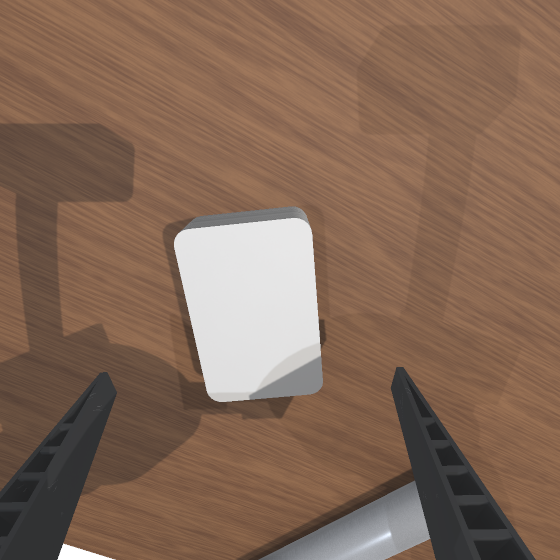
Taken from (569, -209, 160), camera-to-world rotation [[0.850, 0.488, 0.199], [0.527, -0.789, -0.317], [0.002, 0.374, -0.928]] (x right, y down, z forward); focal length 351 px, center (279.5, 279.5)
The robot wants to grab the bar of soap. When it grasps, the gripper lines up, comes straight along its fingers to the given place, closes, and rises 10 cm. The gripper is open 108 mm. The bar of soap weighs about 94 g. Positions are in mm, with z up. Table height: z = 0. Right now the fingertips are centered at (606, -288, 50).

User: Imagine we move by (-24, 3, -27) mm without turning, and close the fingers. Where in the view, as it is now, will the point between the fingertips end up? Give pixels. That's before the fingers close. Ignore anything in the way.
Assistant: (213, 311)

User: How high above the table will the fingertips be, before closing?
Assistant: 22 mm

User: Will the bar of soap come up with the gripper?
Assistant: Yes.

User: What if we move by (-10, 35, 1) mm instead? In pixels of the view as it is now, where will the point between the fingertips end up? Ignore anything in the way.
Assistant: (278, 299)

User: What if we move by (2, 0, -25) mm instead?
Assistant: (259, 346)

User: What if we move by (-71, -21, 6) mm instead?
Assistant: (45, 345)
